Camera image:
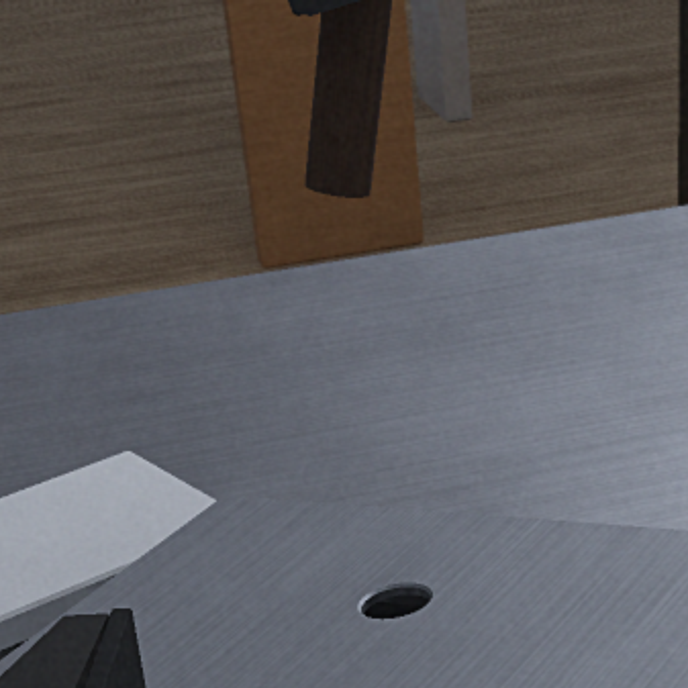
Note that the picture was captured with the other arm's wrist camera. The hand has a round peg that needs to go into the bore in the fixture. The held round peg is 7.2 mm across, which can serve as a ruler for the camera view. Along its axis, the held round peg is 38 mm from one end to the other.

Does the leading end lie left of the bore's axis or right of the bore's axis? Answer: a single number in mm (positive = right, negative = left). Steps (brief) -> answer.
Leading end at (337, 189), bore at (395, 600)
Gap along the axis ≈ 53.3 mm
Pushed straight in, it lands at (426, 620)
Its miss has a component of 26.4 px right
Scale that way ≈ 7.91 px/mm
Offset = 26.4 / 7.91 = 3.3 mm
So: 3.3

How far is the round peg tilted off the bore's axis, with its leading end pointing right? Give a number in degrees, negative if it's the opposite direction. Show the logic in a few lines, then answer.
Leading end at (337, 189)
10 mm back along its center line: (347, 92)
If it were straight, that would be at (318, 94)
The difference has a component of 29.3 px right
At about 9.44 px/mm, that's 29.3 / 9.44 = 3.1 mm
Its rear end leans asin(3.1 / 10) = 18° that way, so its leading end points left
So: -18

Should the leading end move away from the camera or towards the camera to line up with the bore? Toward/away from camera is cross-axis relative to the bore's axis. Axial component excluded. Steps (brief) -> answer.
Leading end at (337, 189), bore at (395, 600)
Gap along the axis ≈ 53.3 mm
Pushed straight in, it lands at (426, 620)
Its miss has a component of 25.7 px towards the camera
Scale that way ≈ 3.51 px/mm
Offset = 25.7 / 3.51 = 7.3 mm
So: Away

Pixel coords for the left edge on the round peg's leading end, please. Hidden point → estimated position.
(304, 185)

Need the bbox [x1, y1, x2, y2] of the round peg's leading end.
[304, 181, 370, 197]

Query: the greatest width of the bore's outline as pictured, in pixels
70 px

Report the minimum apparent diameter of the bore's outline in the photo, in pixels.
31 px

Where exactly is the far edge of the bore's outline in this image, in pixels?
(392, 585)

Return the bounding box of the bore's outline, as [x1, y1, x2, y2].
[360, 584, 429, 617]

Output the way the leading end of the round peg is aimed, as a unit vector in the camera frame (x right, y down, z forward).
[-0.15, 0.86, 0.49]

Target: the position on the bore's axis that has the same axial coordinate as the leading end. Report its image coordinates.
(304, 180)
